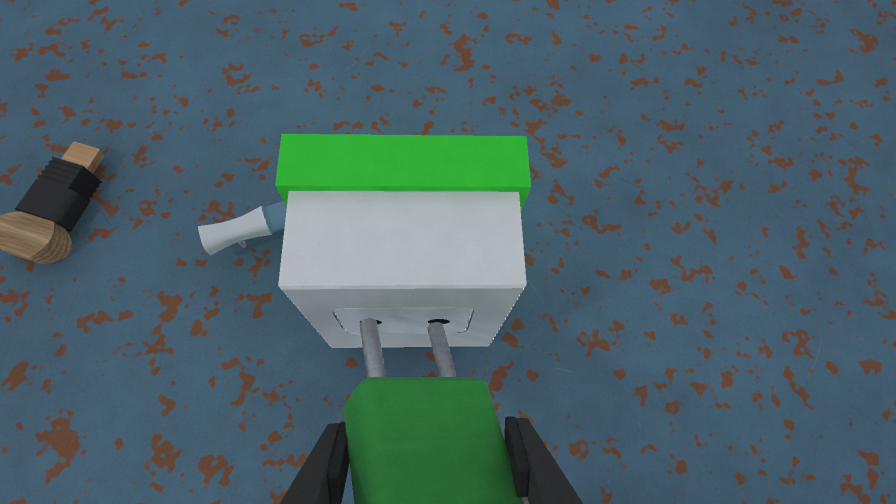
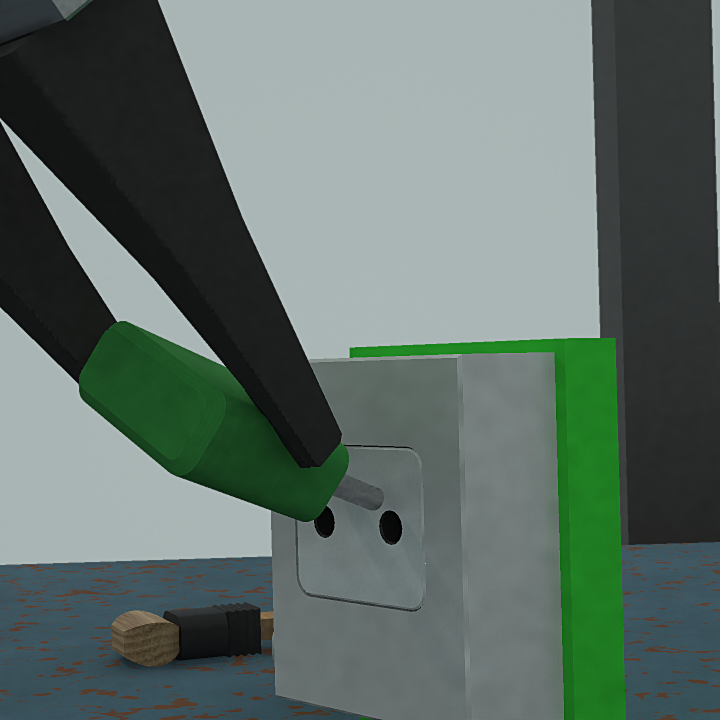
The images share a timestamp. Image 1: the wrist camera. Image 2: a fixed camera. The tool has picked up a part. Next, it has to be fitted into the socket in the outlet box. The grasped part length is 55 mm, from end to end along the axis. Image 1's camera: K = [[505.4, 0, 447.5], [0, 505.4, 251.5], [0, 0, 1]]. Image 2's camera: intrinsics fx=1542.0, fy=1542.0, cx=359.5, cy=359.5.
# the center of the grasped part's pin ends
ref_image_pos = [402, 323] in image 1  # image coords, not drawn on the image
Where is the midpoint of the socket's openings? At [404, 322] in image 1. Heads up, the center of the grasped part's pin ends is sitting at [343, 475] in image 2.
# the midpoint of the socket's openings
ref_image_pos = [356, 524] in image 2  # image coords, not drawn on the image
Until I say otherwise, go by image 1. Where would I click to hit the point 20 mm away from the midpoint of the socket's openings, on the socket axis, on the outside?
[404, 395]
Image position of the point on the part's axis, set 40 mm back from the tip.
[436, 481]
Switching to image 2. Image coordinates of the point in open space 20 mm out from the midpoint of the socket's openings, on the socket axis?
[271, 534]
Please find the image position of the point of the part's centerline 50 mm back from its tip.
[160, 400]
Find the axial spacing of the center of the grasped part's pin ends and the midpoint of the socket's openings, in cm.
0.3 cm
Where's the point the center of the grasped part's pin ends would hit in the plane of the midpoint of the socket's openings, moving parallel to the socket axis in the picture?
[354, 474]
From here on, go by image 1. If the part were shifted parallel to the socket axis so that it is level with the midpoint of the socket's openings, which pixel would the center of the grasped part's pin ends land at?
[402, 313]
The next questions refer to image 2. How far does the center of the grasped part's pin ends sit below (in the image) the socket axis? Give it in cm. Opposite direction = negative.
-0.9
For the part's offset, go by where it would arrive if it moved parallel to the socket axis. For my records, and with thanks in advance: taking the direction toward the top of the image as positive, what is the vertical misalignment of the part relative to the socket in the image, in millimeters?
+9 mm
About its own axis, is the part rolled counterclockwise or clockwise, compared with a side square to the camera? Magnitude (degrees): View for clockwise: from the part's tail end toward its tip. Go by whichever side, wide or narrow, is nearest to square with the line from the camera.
clockwise, 11 degrees
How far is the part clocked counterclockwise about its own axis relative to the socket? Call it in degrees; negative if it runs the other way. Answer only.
-25
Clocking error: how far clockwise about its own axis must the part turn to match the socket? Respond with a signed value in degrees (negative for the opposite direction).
-25
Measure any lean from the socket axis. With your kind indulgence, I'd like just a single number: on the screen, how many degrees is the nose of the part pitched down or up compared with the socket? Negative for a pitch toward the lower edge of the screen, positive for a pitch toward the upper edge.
-17°
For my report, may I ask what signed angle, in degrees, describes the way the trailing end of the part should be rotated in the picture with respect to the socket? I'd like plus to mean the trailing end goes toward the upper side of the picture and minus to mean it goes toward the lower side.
-17°
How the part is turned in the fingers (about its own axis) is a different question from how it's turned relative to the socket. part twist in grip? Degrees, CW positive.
+24°
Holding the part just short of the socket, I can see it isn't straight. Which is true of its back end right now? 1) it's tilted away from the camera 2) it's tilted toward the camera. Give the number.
2
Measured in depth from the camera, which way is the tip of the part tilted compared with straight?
Away from the camera
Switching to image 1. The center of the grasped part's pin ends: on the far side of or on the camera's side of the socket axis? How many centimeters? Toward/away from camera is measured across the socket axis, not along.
camera's side, 0.9 cm
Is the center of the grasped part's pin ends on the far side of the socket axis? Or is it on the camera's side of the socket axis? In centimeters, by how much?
camera's side, 0.9 cm
